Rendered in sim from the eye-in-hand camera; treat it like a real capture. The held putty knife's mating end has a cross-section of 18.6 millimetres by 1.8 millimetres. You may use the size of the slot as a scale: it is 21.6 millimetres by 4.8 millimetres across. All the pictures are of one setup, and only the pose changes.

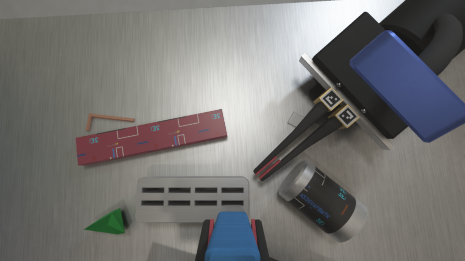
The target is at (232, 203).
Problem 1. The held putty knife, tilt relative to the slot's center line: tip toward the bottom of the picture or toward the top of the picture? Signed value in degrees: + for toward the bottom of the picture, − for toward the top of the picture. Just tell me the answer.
0.0

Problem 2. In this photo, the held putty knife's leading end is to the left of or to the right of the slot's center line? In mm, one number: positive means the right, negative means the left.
0.0
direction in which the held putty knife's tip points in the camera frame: [0.00, 0.16, 0.99]

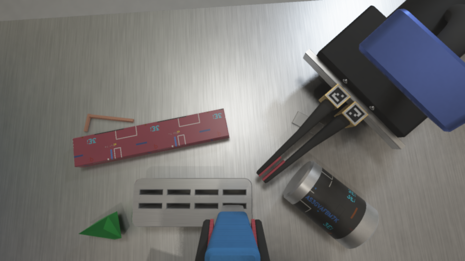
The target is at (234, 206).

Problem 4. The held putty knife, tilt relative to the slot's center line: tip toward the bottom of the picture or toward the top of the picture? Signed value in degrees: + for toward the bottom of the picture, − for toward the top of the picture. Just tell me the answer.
-2.1

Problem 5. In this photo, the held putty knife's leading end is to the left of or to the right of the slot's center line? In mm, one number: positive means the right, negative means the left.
-1.8
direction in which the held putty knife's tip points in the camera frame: [0.00, 0.16, 0.99]

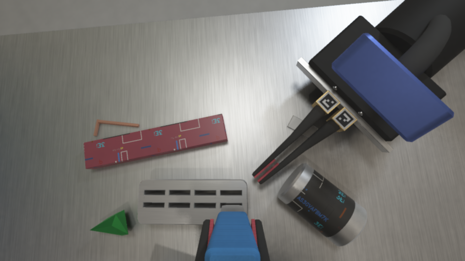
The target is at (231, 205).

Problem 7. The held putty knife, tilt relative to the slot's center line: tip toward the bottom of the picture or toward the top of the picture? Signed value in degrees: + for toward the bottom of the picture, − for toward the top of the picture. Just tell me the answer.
-1.6

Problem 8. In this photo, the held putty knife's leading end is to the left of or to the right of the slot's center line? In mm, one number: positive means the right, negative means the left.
2.5
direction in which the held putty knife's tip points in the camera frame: [0.00, 0.16, 0.99]

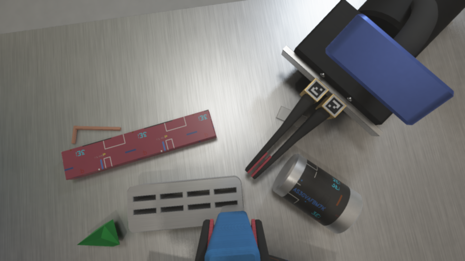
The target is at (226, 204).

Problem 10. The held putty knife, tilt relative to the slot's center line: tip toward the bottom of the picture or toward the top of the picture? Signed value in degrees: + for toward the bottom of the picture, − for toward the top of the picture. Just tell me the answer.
0.0

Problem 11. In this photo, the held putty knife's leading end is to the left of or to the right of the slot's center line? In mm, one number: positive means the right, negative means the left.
6.0
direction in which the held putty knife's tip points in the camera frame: [0.00, 0.16, 0.99]
